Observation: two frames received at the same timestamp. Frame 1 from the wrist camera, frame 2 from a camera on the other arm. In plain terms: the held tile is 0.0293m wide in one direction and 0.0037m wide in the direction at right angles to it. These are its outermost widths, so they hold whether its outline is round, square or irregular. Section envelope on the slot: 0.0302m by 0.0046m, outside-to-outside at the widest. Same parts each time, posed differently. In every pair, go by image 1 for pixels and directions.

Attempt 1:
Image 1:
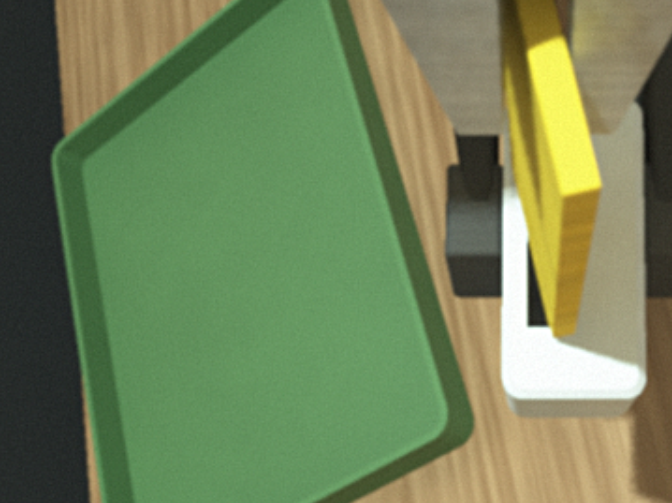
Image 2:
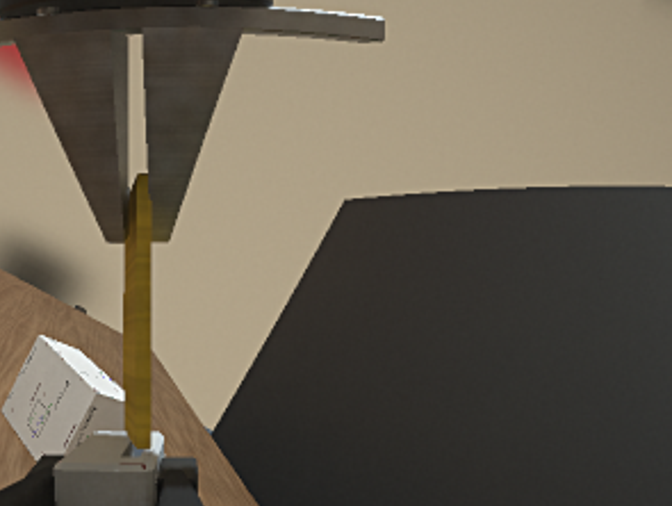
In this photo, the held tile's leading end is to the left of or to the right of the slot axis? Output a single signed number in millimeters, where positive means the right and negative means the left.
0
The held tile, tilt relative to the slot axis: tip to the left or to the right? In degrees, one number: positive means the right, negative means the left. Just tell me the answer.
0
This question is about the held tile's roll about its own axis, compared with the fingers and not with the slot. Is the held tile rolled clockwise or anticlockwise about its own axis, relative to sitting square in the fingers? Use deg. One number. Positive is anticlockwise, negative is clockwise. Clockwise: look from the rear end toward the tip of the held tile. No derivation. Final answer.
13
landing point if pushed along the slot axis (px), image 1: (542, 251)
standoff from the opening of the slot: 2 mm

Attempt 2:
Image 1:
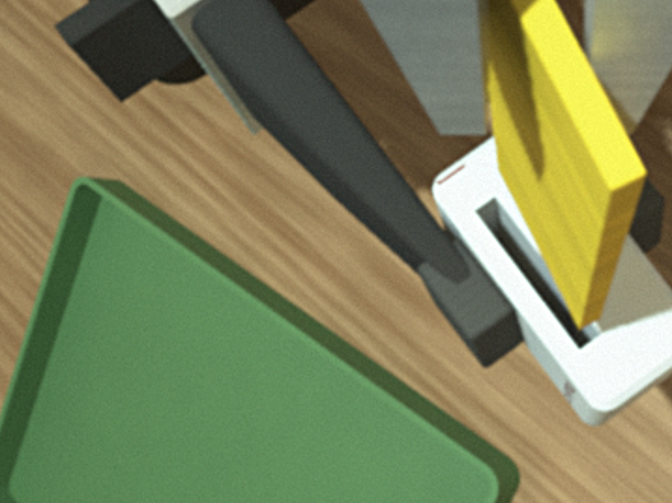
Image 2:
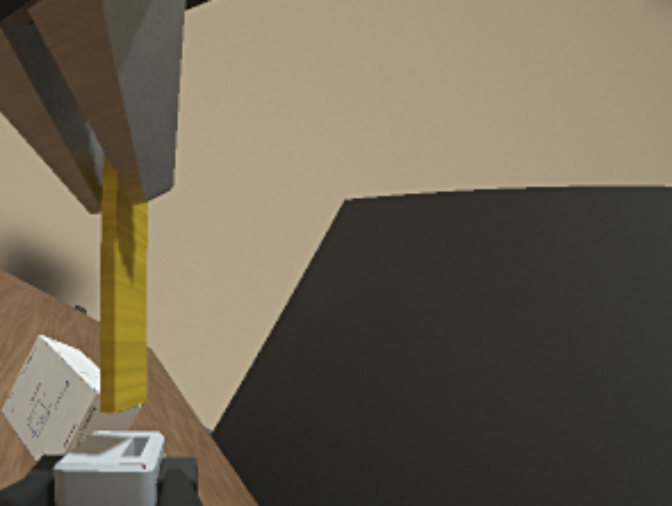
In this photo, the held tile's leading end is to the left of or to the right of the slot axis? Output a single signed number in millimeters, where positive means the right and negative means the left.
2
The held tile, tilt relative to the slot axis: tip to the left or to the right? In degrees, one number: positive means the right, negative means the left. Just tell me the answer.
0
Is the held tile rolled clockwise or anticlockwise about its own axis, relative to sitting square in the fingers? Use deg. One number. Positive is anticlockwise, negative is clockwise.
27
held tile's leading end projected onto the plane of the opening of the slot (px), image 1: (547, 261)
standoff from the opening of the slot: 10 mm

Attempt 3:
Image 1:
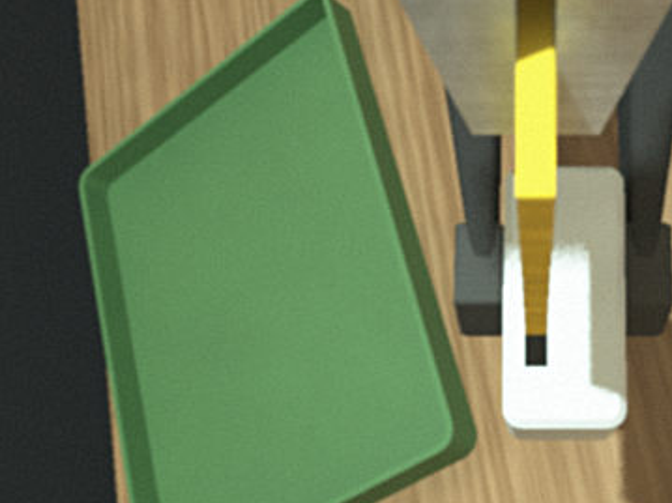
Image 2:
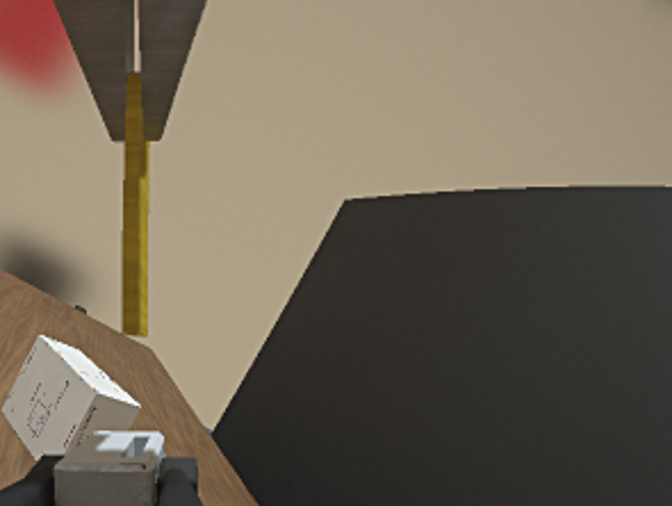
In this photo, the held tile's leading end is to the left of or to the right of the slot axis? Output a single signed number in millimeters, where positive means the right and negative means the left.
0
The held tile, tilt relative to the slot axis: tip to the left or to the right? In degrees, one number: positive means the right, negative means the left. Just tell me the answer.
0
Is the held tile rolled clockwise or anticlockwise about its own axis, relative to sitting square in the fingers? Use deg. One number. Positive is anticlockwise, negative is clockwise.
0
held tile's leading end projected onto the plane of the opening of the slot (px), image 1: (535, 287)
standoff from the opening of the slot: 29 mm

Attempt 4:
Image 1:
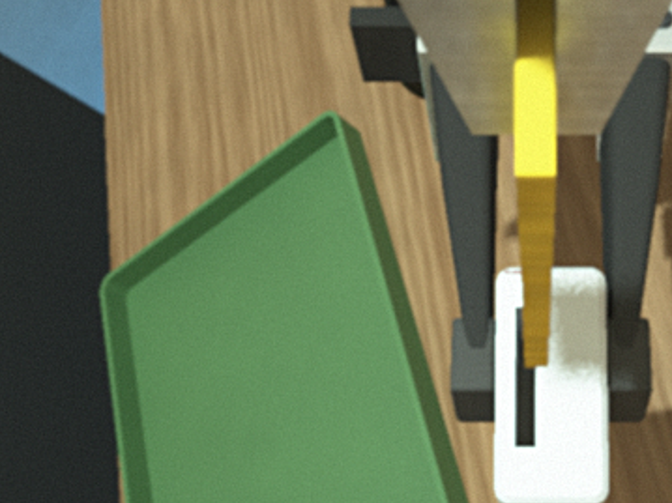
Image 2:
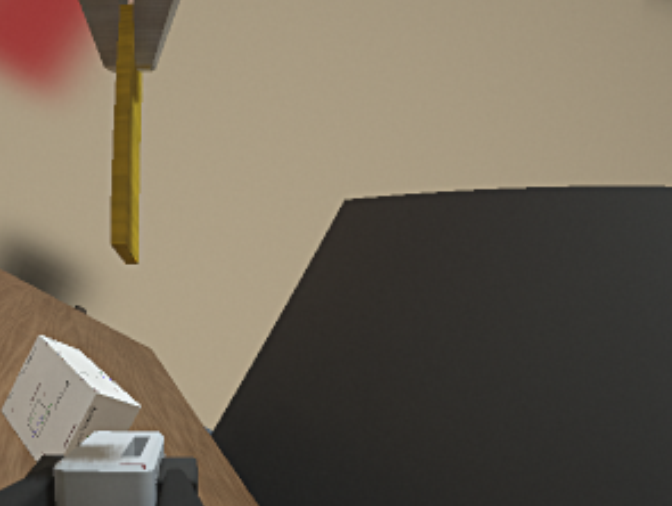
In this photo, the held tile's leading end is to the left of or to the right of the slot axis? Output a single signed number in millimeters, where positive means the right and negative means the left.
3
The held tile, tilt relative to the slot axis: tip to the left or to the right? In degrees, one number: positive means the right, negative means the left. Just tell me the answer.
0
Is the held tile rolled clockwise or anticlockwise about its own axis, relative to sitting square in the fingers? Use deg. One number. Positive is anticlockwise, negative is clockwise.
0
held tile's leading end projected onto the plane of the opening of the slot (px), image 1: (537, 362)
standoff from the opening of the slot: 49 mm
